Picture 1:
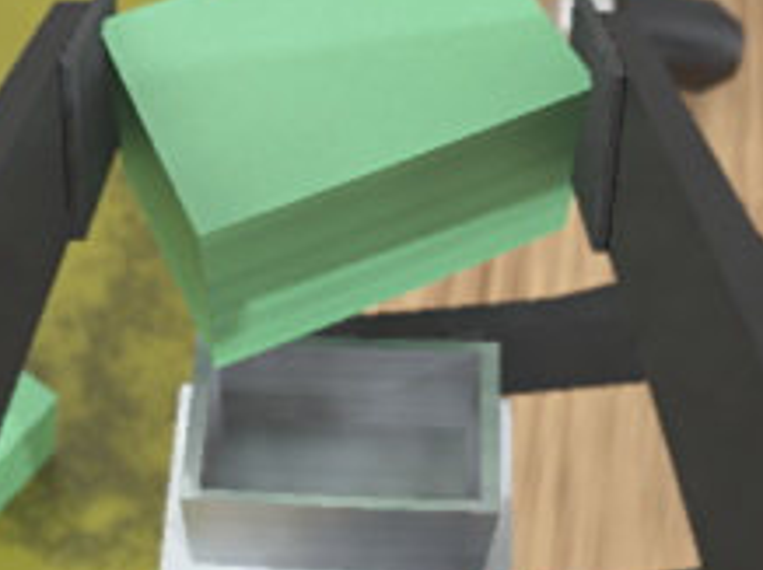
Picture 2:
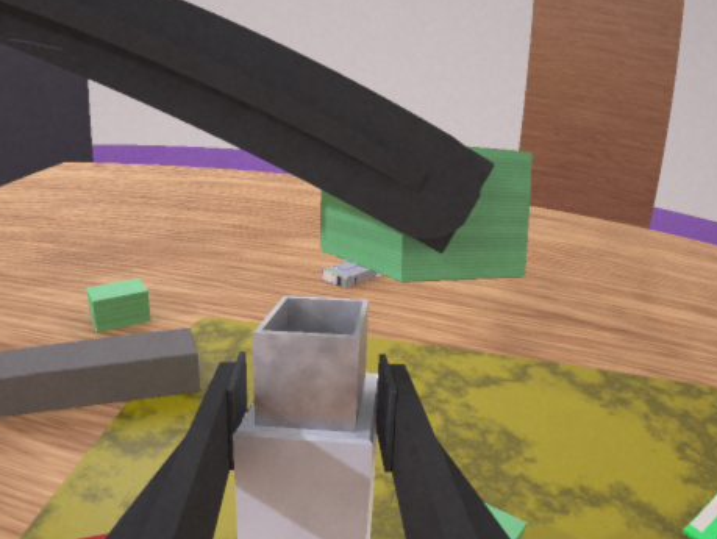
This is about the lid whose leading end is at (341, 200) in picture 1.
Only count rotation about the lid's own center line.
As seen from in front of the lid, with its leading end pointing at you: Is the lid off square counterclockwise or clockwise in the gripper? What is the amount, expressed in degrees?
Clockwise, 26 degrees
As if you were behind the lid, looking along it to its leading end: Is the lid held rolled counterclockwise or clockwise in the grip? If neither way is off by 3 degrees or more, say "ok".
Counterclockwise
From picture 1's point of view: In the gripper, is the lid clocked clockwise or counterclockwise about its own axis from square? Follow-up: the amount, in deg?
Counterclockwise, 26 degrees
